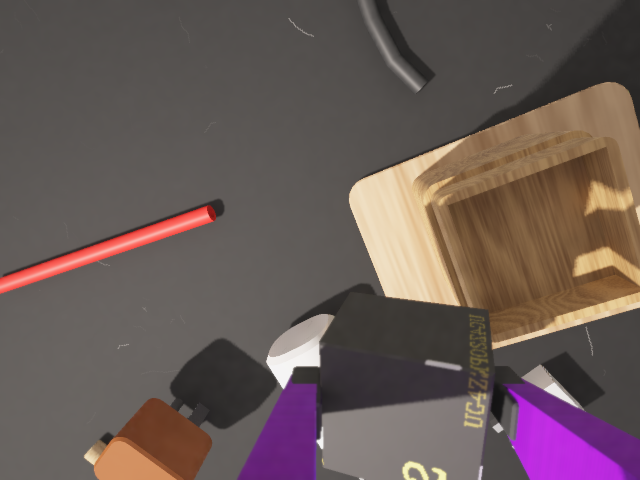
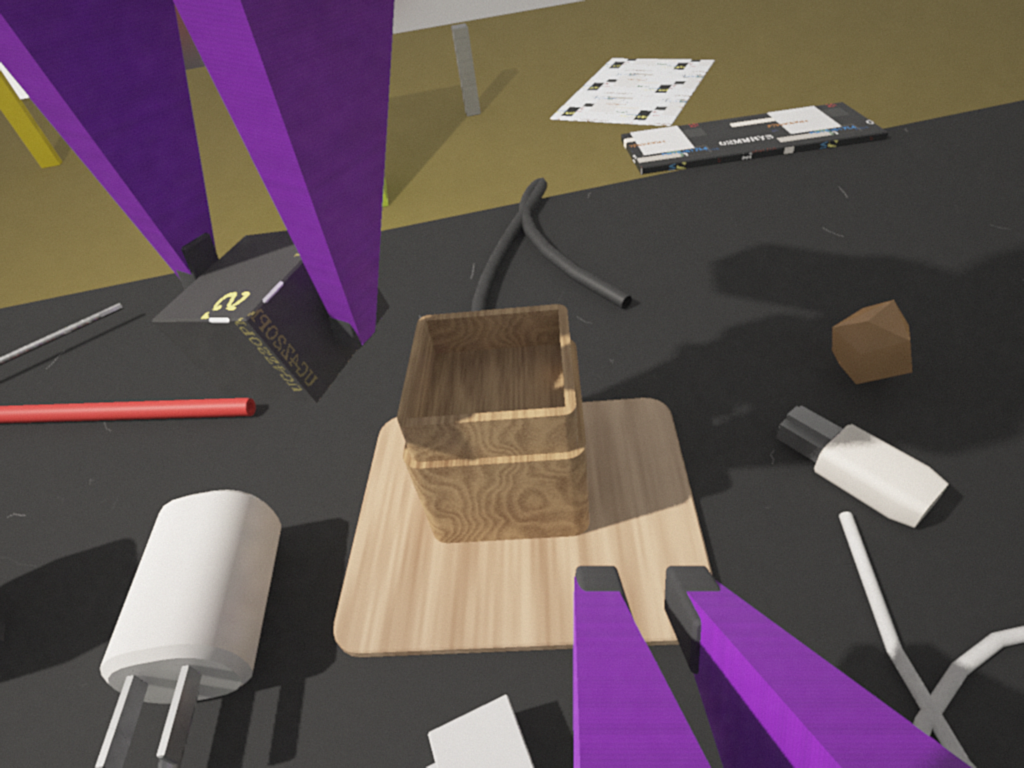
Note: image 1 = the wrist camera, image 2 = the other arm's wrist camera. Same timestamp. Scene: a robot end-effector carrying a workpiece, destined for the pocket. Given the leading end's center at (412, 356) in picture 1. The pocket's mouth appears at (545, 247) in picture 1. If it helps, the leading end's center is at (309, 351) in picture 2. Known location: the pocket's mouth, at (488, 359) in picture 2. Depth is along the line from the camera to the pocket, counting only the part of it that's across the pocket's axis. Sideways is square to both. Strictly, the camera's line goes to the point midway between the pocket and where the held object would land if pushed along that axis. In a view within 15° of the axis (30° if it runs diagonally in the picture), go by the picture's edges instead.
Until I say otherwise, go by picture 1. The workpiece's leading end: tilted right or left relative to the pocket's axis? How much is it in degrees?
12 degrees right
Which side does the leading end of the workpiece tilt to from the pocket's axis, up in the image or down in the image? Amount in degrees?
5 degrees up
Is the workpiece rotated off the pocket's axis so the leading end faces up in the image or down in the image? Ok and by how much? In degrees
5 degrees up
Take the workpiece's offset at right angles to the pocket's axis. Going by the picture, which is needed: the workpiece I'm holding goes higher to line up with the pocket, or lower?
higher
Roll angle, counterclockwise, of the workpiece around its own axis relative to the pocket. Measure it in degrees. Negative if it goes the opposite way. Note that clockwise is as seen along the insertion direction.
-22
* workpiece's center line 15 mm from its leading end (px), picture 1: (403, 397)
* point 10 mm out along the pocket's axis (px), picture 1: (564, 258)
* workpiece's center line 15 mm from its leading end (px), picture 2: (270, 302)
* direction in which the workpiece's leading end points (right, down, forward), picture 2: [0.33, 0.68, 0.65]
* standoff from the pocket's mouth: 15.6 mm
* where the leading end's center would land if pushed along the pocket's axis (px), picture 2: (331, 397)
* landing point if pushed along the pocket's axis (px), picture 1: (407, 328)
